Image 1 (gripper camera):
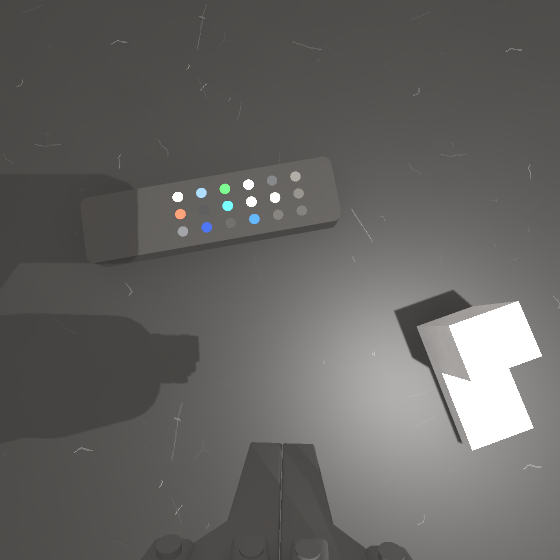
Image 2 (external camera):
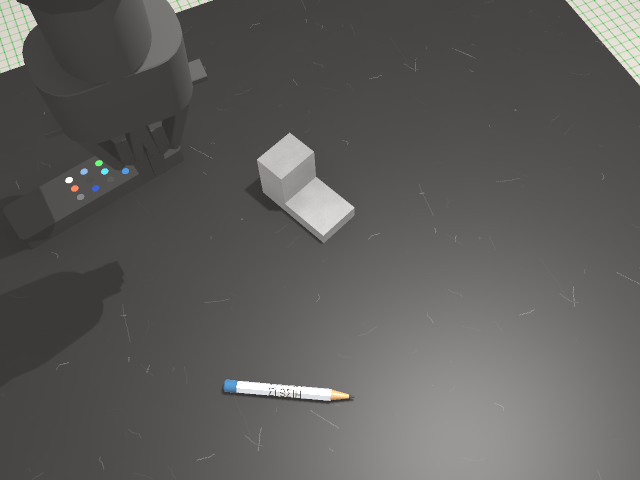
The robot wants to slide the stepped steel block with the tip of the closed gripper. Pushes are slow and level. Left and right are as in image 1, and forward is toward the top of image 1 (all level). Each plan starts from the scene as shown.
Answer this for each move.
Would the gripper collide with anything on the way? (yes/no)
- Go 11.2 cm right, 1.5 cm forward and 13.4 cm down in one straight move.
yes
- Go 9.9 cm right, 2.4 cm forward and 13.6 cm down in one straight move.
yes
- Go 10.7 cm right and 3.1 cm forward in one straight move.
no
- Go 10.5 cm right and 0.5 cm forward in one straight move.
no
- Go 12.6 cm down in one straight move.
no
